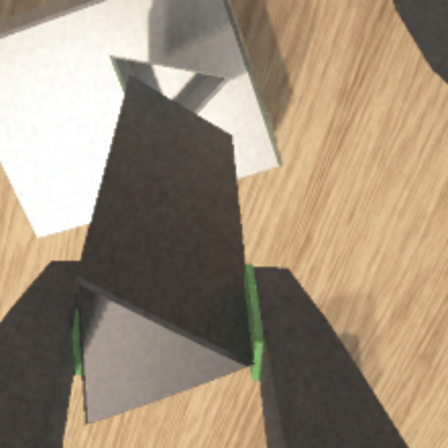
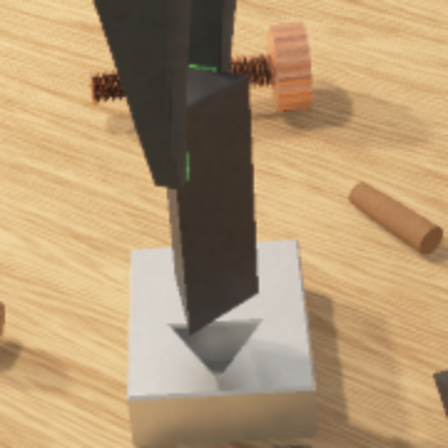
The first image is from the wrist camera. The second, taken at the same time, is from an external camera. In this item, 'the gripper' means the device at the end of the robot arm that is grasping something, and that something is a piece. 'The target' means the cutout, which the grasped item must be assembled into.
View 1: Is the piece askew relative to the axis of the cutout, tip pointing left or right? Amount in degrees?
0°
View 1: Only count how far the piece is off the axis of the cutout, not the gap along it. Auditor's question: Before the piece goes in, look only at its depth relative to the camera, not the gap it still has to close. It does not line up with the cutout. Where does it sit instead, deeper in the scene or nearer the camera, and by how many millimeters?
Deeper in the scene, 1.8 mm
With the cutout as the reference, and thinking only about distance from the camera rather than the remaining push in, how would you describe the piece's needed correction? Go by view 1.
Closer to the camera
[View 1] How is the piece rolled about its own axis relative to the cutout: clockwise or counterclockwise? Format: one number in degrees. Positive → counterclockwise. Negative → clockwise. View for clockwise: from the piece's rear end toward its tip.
-21
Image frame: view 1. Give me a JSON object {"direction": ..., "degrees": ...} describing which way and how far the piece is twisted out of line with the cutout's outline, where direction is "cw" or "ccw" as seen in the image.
{"direction": "cw", "degrees": 21}
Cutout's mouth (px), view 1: (163, 99)
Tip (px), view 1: (163, 131)
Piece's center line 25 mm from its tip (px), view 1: (158, 175)
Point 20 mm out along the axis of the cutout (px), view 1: (160, 127)
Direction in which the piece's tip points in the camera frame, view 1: [-0.01, -0.33, 0.94]
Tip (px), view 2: (207, 303)
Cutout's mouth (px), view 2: (216, 340)
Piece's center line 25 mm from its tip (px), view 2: (203, 246)
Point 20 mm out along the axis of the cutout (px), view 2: (213, 297)
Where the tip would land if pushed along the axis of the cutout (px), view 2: (210, 341)
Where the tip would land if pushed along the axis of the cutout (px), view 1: (166, 105)
